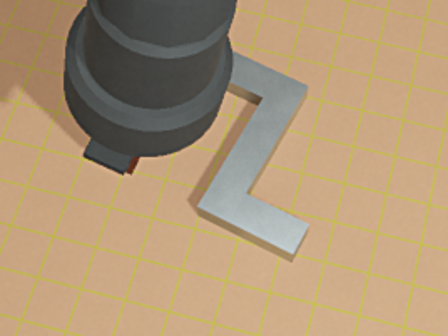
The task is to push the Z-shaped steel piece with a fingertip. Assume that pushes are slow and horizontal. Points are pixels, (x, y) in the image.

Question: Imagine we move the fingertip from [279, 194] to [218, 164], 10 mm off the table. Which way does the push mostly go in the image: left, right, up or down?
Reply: left

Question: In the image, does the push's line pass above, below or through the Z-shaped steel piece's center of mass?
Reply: Below it

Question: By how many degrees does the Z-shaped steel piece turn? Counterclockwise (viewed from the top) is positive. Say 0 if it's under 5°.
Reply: -22
